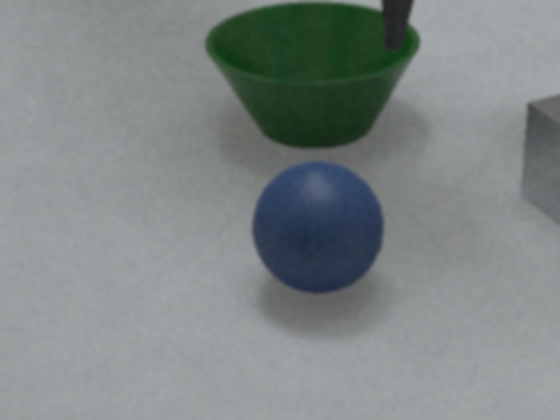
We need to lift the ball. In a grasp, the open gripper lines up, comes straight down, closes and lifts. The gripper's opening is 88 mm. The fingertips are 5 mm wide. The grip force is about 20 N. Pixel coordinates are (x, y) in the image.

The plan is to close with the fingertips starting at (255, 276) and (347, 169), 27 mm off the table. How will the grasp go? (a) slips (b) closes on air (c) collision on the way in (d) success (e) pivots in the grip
d
